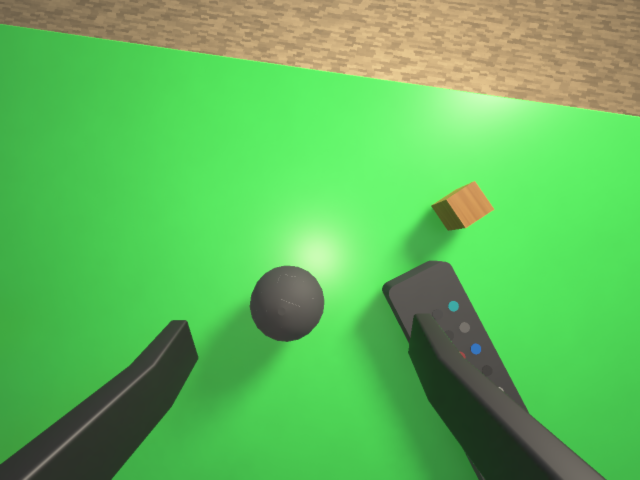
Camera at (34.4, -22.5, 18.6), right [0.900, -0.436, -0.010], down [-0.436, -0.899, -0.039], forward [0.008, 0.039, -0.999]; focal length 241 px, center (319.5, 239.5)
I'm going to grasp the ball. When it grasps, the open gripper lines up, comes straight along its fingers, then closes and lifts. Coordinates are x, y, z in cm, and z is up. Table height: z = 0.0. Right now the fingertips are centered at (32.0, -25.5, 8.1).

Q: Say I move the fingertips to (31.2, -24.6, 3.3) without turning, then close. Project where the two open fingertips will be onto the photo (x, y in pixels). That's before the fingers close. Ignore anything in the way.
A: (216, 303) and (364, 299)

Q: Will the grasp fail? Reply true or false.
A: false
